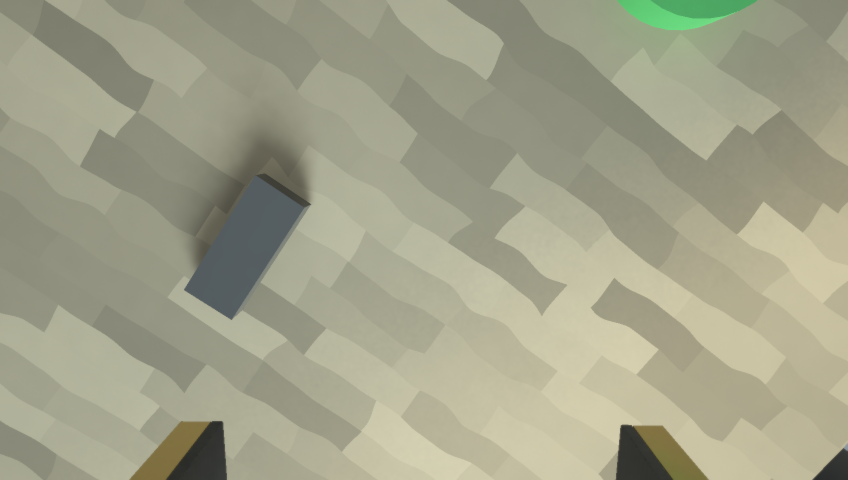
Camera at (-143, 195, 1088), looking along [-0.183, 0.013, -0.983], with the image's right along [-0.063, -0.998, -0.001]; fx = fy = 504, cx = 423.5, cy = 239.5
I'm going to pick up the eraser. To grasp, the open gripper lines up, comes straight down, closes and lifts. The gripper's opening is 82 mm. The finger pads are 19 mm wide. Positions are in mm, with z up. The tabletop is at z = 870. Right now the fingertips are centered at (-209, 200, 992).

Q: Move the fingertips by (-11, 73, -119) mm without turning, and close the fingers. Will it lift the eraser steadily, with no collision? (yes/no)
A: no

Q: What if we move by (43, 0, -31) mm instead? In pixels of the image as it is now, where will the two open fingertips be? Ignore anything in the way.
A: (251, 234) and (571, 237)

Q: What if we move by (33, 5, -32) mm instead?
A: (239, 272) and (553, 275)
